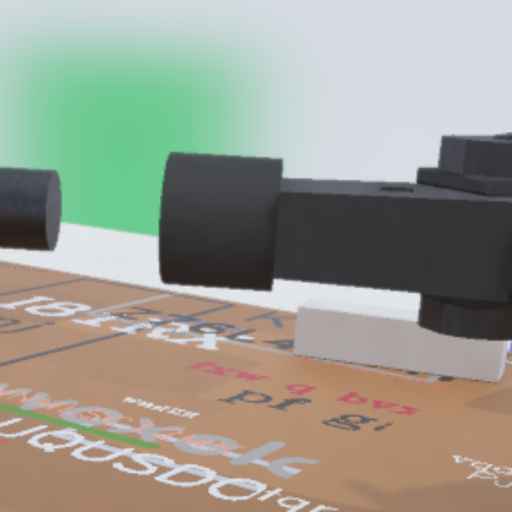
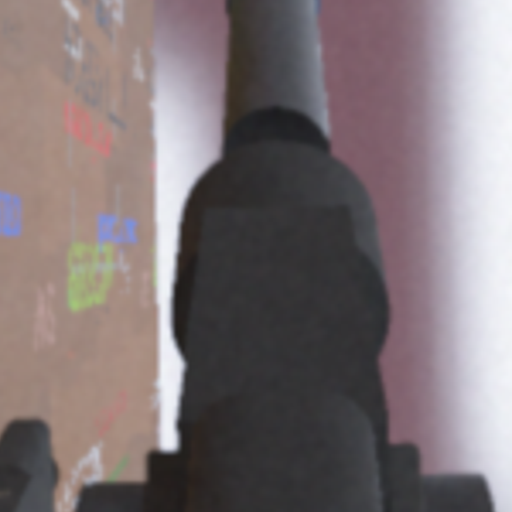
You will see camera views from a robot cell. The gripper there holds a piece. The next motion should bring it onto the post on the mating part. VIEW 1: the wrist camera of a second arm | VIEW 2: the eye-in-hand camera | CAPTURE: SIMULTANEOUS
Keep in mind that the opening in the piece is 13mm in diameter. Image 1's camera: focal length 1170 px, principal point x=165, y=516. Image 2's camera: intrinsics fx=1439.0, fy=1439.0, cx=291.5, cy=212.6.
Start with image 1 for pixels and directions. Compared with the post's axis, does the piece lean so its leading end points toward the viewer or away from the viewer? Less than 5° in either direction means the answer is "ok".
ok

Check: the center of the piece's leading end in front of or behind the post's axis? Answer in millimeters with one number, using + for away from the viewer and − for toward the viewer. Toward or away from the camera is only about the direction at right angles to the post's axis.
0.0

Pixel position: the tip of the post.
x=54, y=211

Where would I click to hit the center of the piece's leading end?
x=166, y=218

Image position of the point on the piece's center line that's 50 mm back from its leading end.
x=505, y=241

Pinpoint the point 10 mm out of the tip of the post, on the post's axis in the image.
x=119, y=215

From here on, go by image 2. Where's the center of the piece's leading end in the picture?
x=277, y=230

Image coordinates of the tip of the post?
x=276, y=158

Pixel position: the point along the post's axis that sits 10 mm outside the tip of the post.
x=277, y=198

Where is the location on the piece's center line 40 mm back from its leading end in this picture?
x=283, y=483

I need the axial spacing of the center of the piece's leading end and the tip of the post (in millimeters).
17.1 mm

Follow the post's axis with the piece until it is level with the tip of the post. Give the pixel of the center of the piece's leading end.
x=276, y=158

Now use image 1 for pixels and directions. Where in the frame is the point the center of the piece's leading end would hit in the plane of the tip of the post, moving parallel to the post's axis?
x=54, y=211
